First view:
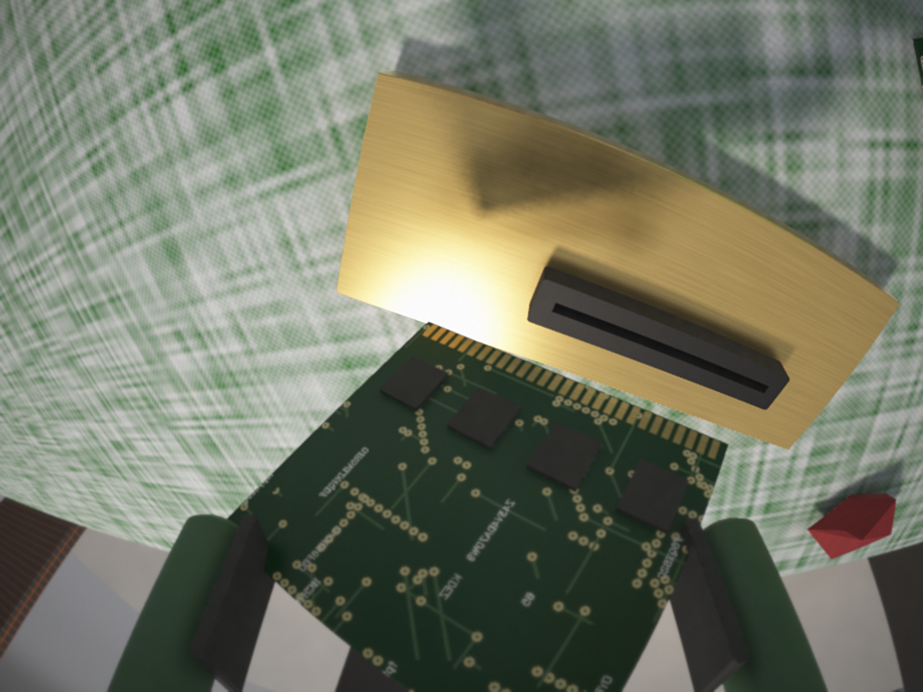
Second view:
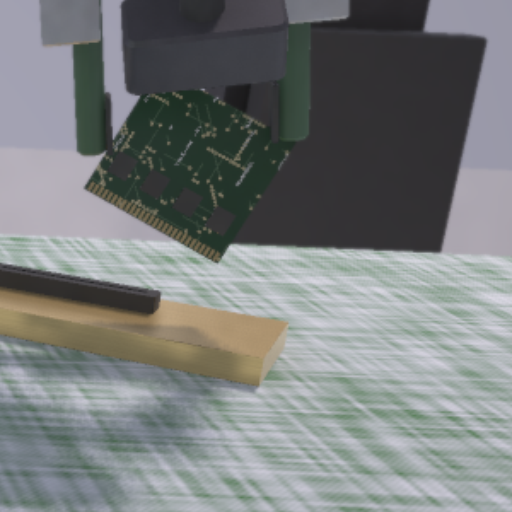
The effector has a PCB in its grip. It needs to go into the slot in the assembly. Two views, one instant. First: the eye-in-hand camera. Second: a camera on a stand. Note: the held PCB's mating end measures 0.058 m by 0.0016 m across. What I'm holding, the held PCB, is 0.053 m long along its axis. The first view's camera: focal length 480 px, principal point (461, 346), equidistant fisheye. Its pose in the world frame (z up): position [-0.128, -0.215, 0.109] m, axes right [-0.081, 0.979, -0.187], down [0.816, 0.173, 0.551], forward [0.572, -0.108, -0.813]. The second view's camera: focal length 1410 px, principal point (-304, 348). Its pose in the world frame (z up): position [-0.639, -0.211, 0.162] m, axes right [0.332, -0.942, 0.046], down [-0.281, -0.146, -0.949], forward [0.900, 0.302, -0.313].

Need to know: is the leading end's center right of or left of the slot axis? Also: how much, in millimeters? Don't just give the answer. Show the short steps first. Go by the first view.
Leading end at (566, 379), slot at (671, 351)
Gap along the axis ≈ 26.5 mm
Pushed straight in, it lands at (567, 303)
Its miss has a component of 94.8 px left
Scale that way ≈ 4.48 px/mm
Offset = 94.8 / 4.48 = 21.2 mm
Answer: Left, 21.2 mm
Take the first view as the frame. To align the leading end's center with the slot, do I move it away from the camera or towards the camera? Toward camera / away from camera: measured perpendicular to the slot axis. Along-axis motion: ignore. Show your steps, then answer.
The first view: leading end at (566, 379), slot at (671, 351)
The second view: leading end at (150, 226), slot at (73, 279)
Let g be the gap along the axis, d the offset away from the first view's camera, and s the offset to the right in the first view
s ≈ -21.2 mm
In the first view it looks -0.7 mm out along the axis: 0.59 g + 0.8 d + 0.13 s = -0.7
In the second view it looks 23.6 mm out along the axis: 0.97 g + 0.23 d - 0.09 s = 23.6
Solving: g = 26.4 mm, d = -16.9 mm
Answer: Away
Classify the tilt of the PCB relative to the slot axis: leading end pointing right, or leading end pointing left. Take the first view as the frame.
Right
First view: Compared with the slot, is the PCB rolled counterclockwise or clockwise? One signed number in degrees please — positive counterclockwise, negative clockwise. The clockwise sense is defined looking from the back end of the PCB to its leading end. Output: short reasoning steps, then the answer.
Across its leading end, its midline runs from (433, 324) to (722, 444)
Matched to the slot, that would run from (432, 293) to (700, 468)
So it's rolled about 17° counterclockwise
Answer: 17
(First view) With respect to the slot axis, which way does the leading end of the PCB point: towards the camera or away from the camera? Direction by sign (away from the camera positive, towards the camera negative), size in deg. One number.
-3
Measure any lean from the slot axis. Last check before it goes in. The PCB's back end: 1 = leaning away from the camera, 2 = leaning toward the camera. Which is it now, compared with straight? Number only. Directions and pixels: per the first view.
1
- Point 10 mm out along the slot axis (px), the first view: (679, 378)
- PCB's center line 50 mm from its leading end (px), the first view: (373, 635)
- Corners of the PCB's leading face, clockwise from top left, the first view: (432, 321), (724, 441), (720, 447), (433, 327)
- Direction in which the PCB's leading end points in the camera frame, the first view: [0.57, -0.60, 0.56]
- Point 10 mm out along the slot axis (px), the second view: (76, 254)
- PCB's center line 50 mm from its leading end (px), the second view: (222, 111)
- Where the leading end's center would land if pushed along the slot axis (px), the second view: (140, 292)
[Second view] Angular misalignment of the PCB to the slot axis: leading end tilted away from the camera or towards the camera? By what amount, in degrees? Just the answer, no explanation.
Towards, 13°
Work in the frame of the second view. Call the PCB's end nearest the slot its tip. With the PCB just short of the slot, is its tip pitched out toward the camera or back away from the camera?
Out toward the camera
